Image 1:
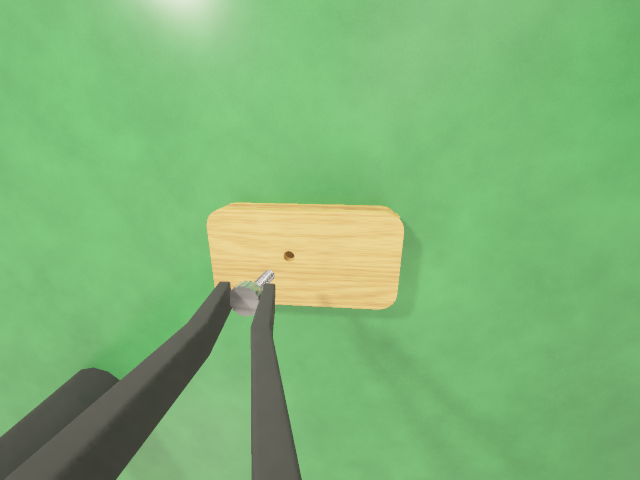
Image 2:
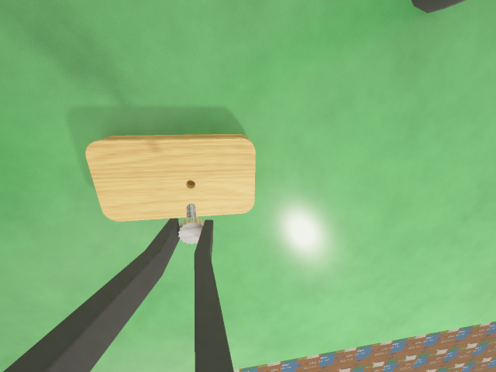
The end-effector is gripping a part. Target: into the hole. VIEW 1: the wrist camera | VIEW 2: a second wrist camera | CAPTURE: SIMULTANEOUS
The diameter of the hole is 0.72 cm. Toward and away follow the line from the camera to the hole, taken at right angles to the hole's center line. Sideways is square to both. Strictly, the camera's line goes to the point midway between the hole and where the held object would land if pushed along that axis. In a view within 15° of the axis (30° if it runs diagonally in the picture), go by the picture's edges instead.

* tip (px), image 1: (269, 274)
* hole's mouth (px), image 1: (288, 256)
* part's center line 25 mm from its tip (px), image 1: (247, 297)
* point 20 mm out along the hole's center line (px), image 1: (282, 269)
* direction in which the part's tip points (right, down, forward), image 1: [0.21, -0.27, 0.94]
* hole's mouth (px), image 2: (190, 184)
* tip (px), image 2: (191, 207)
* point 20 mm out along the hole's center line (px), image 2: (187, 195)
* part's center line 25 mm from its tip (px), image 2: (192, 229)
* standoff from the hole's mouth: 33.1 mm
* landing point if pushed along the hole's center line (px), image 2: (195, 187)
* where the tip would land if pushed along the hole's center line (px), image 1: (283, 251)
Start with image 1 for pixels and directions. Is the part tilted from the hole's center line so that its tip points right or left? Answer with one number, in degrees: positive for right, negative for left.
7
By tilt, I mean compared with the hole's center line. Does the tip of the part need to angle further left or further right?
Further left
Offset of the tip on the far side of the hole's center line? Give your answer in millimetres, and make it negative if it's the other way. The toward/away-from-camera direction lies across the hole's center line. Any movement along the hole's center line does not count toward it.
-0.8
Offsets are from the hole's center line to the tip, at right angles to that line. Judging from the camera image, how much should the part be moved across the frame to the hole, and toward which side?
4.6 mm toward the right
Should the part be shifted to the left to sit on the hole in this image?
No
